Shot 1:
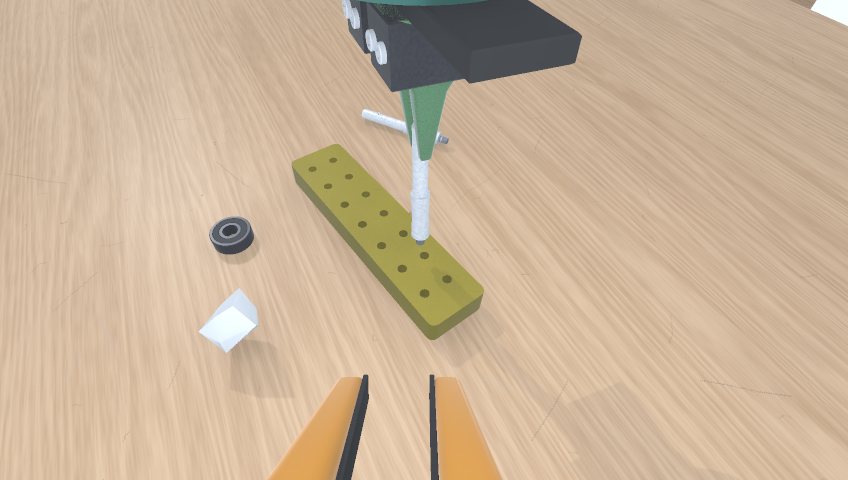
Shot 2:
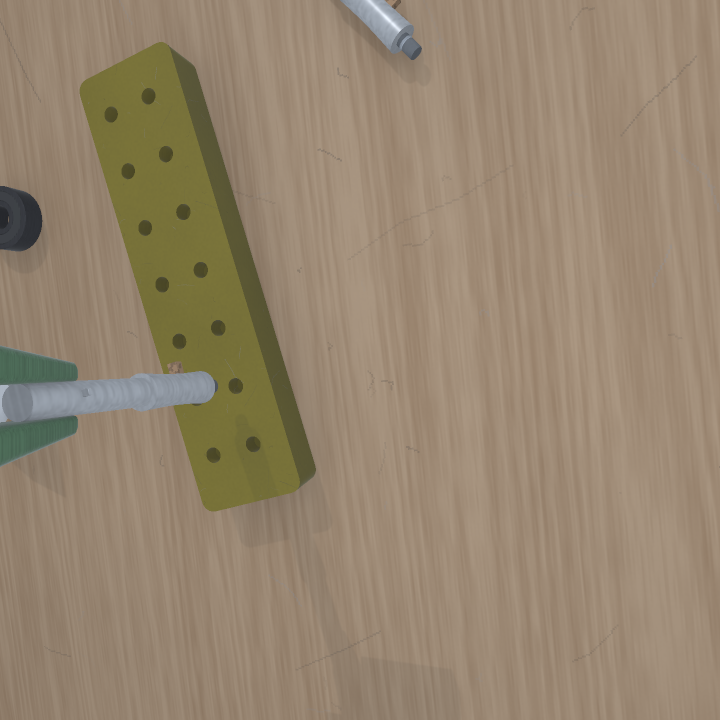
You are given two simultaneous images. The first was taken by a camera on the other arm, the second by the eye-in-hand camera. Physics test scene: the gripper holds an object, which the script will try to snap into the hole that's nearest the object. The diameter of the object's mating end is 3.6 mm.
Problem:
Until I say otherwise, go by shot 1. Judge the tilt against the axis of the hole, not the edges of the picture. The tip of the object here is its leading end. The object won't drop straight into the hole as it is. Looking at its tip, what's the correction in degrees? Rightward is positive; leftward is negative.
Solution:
-2°
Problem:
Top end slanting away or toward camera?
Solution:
away
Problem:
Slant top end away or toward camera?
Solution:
toward
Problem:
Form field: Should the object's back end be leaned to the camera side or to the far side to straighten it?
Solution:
The back end should be leaned 4° to the camera side.
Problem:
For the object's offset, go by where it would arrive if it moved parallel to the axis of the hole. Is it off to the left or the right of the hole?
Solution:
left
